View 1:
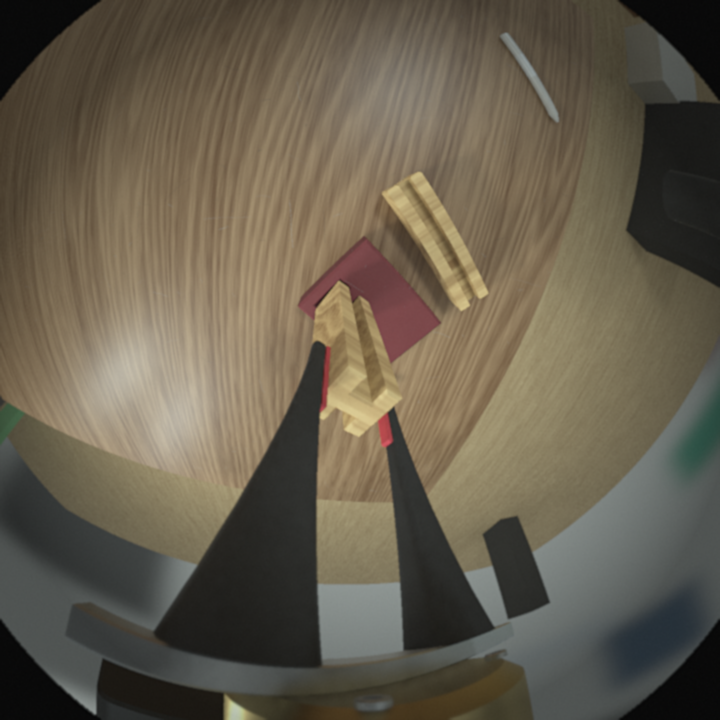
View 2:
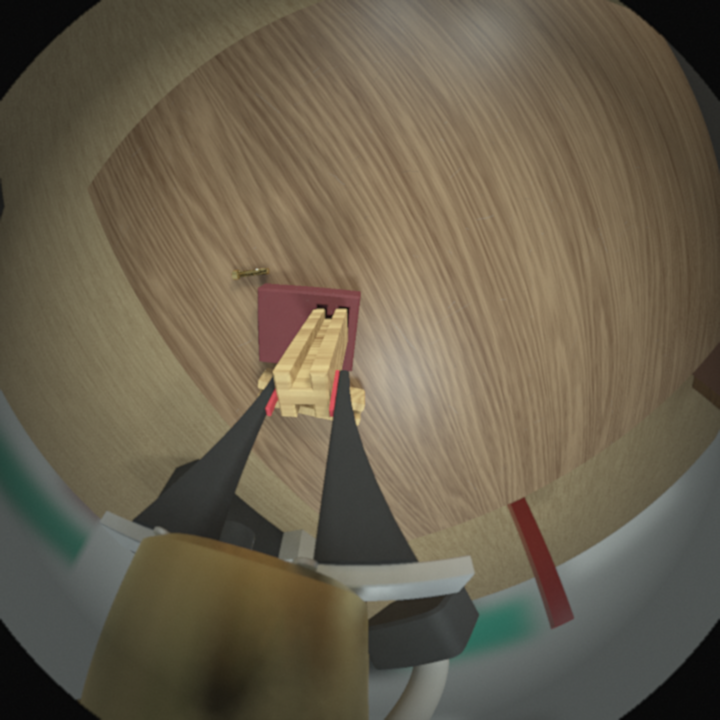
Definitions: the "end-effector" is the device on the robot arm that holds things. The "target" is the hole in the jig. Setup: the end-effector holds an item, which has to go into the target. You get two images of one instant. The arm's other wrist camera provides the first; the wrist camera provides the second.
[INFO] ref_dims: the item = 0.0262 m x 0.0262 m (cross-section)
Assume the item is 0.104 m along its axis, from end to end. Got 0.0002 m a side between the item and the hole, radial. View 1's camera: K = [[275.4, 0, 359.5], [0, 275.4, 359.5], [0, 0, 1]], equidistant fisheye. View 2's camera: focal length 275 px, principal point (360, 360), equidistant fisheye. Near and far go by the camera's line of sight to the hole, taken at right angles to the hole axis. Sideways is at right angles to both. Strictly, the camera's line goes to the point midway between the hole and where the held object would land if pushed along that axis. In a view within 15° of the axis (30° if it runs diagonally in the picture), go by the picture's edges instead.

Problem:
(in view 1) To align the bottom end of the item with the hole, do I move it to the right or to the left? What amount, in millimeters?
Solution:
left, 1.0 mm

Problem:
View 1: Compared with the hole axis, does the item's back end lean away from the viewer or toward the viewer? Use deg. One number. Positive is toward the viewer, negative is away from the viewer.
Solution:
0

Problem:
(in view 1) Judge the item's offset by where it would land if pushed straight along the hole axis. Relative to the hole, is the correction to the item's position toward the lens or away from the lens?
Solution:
Away from the lens

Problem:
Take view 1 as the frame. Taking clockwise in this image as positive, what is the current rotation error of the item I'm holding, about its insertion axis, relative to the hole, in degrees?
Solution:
-7°

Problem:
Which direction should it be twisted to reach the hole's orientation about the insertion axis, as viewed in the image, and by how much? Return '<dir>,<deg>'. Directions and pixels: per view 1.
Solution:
clockwise,7
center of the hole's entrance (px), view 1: (340, 305)
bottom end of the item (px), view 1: (342, 305)
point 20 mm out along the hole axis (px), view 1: (340, 316)
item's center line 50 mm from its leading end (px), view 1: (346, 339)
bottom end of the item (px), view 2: (331, 324)
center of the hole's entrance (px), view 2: (331, 321)
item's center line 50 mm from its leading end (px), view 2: (320, 350)
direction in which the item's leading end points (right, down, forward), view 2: [0.04, -0.45, 0.89]
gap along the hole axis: 3.2 mm
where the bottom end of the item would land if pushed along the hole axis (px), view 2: (331, 323)
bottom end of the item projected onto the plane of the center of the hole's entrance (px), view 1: (342, 303)

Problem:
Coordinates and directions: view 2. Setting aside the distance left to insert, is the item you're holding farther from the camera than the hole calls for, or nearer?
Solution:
Farther

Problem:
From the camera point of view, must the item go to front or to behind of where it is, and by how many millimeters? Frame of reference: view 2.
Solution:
To front, 1.4 mm
